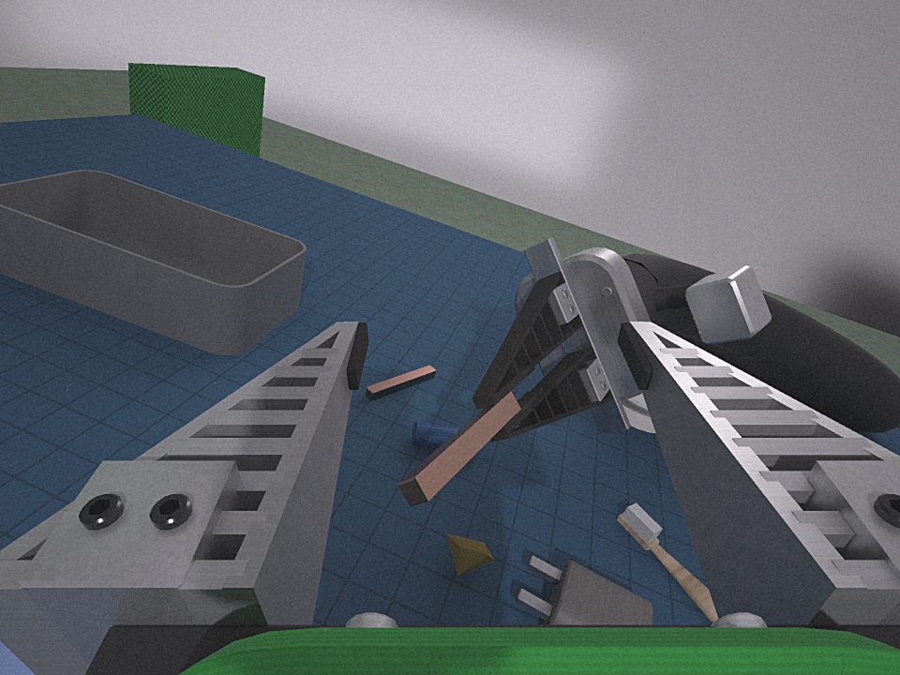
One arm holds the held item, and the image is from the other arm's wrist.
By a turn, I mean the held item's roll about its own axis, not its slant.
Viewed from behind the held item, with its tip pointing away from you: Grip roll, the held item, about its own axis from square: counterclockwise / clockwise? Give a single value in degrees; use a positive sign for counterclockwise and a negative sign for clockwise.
-7
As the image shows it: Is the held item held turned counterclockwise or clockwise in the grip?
Counterclockwise
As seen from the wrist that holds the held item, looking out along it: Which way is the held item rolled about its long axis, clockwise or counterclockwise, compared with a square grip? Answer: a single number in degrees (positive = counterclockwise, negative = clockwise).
-7
